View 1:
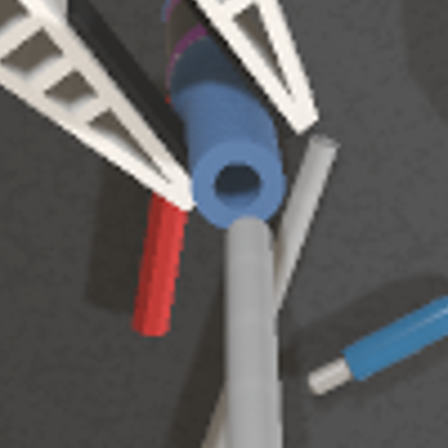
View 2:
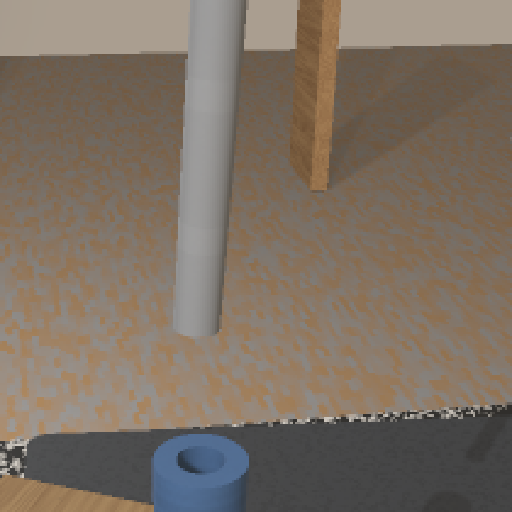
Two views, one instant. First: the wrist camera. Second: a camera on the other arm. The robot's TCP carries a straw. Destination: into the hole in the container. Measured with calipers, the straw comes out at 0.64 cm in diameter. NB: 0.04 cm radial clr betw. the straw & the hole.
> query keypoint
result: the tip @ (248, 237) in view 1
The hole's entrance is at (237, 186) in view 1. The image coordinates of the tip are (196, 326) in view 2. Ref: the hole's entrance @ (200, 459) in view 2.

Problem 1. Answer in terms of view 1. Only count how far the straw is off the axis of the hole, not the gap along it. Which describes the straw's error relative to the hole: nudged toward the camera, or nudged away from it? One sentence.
It's nudged toward the camera.
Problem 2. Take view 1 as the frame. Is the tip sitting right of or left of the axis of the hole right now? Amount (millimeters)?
Right, 0.5 mm
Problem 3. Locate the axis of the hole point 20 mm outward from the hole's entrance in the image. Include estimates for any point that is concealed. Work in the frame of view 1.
(245, 239)
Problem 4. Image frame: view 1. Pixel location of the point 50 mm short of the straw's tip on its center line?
(253, 412)
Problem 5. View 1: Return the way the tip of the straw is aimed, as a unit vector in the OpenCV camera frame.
[0.00, -0.56, 0.83]
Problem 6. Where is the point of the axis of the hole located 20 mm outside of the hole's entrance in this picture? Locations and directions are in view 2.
(203, 338)
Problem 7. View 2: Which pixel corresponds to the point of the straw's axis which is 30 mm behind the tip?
(212, 97)
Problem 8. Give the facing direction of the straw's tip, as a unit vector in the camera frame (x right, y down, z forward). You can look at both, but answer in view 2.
[-0.06, 0.80, 0.59]
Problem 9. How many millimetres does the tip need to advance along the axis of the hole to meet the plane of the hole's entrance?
22.1 mm
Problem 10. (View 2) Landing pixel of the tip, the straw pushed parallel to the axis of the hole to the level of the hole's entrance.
(194, 462)
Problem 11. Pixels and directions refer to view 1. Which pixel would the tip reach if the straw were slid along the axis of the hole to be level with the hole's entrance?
(240, 178)
